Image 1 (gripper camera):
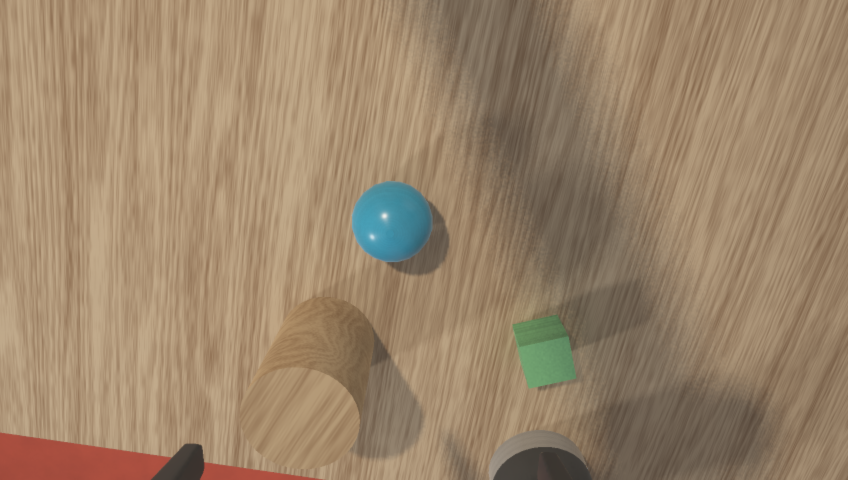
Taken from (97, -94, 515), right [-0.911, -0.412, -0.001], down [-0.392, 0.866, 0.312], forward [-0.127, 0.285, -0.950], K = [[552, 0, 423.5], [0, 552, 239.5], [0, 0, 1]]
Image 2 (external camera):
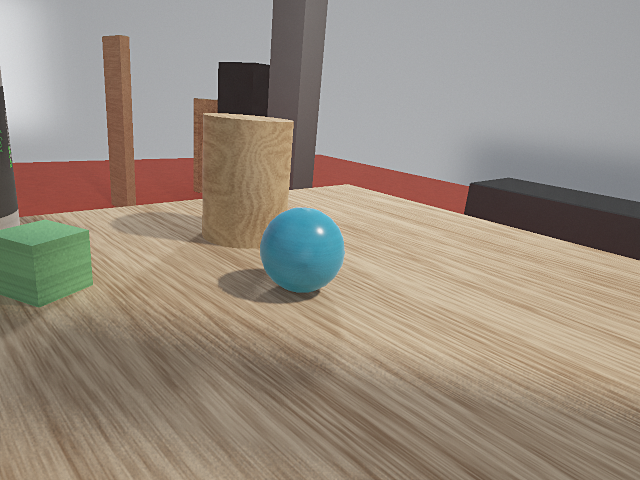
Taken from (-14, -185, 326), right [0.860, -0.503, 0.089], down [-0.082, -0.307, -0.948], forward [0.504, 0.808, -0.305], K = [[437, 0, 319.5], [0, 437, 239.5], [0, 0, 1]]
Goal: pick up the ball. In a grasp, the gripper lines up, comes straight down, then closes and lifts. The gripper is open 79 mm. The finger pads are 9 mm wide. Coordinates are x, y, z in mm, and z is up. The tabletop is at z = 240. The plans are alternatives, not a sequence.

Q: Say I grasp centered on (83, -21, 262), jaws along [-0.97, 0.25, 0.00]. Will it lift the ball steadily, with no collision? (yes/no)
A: yes

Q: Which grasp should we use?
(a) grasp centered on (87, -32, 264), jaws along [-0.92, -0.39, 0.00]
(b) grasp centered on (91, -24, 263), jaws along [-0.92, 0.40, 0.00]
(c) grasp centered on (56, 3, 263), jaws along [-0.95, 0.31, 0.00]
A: (b)

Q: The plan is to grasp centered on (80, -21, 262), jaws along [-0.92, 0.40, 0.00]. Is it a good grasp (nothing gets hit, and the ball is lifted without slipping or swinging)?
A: Yes

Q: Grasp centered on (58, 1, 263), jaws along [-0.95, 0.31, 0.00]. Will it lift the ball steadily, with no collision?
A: No.

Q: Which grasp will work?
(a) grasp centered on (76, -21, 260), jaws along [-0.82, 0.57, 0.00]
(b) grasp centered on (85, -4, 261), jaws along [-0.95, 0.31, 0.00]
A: (a)

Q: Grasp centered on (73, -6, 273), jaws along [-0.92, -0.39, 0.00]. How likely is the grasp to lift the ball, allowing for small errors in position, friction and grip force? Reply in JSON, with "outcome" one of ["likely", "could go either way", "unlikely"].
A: {"outcome": "unlikely"}

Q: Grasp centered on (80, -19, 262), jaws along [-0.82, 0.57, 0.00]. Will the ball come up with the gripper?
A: Yes.

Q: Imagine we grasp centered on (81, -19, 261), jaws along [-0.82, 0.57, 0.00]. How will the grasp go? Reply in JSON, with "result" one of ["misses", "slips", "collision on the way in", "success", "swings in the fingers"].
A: {"result": "success"}
